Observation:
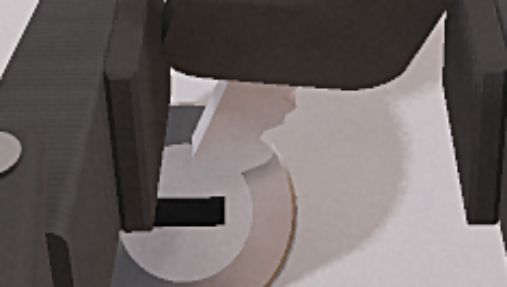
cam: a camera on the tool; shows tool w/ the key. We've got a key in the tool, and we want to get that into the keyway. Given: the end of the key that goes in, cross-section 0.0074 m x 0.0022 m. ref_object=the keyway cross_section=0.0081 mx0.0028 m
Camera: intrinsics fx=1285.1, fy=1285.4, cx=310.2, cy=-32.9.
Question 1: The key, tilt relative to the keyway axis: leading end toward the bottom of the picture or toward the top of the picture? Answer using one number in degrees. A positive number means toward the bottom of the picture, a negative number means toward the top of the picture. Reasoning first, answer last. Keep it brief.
Leading end at (223, 164)
20 mm back along its center line: (278, 56)
If it were straight, that would be at (207, 144)
The difference has a component of 91.2 px toward the top of the picture
At about 11.98 px/mm, that's 91.2 / 11.98 = 7.6 mm
Its rear end leans asin(7.6 / 20) = 22° that way, so its leading end points toward the bottom of the picture
Answer: 22

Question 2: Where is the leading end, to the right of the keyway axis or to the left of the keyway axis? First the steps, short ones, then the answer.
Leading end at (223, 164), keyway at (184, 212)
Gap along the axis ≈ 3.8 mm
Pushed straight in, it lands at (226, 167)
Its miss has a component of 40.5 px right
Scale that way ≈ 10.07 px/mm
Offset = 40.5 / 10.07 = 4.0 mm
Answer: Right

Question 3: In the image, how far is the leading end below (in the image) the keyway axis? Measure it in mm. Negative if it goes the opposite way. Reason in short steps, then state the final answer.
Leading end at (223, 164), keyway at (184, 212)
Gap along the axis ≈ 3.8 mm
Pushed straight in, it lands at (226, 167)
Its miss has a component of 44.7 px toward the top of the picture
Scale that way ≈ 10.21 px/mm
Offset = 44.7 / 10.21 = 4.4 mm
Answer: -4.4

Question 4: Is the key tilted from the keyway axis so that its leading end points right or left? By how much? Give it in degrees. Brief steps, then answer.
Leading end at (223, 164)
20 mm back along its center line: (278, 56)
If it were straight, that would be at (207, 144)
The difference has a component of 68.7 px right
At about 12.02 px/mm, that's 68.7 / 12.02 = 5.7 mm
Its rear end leans asin(5.7 / 20) = 17° that way, so its leading end points left
Answer: 17° left

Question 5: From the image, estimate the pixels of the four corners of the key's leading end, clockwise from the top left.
(212, 153), (234, 154), (235, 175), (212, 173)

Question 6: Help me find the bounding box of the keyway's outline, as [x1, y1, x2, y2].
[143, 196, 225, 227]

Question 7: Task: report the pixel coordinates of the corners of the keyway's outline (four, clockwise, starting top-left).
(144, 198), (225, 196), (225, 225), (143, 227)

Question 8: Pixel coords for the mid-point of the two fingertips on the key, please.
(305, 14)

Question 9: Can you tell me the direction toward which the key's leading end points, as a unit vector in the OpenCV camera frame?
[-0.29, 0.57, 0.77]

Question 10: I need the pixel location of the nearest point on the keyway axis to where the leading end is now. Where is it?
(181, 210)
